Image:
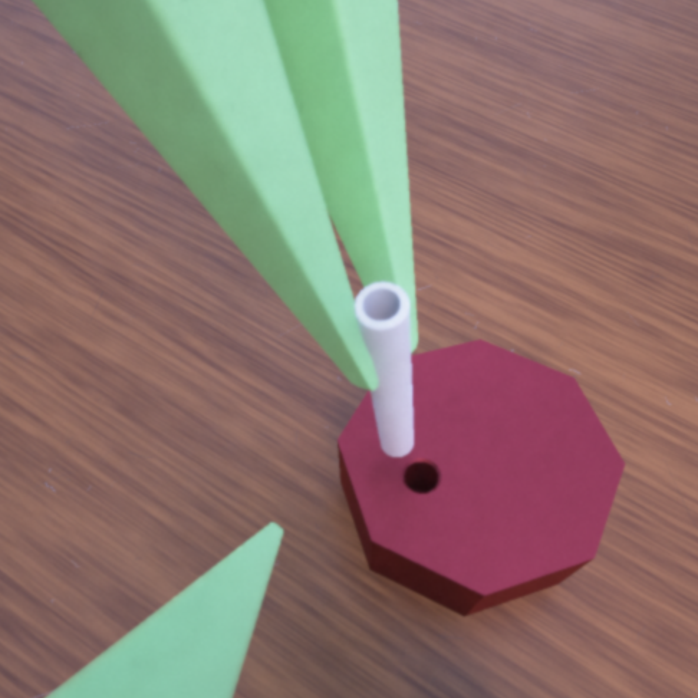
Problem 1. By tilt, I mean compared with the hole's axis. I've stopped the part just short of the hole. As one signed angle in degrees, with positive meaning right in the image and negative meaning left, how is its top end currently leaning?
-5°
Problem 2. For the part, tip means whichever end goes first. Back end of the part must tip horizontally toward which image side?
Right
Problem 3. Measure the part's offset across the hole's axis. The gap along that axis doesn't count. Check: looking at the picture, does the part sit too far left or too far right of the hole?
Too far left
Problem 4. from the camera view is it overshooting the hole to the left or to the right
to the left
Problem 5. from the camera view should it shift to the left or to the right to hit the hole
to the right
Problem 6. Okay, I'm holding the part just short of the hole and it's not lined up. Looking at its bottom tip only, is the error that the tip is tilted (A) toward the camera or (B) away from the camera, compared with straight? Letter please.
B
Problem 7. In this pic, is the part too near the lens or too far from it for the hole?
Too far
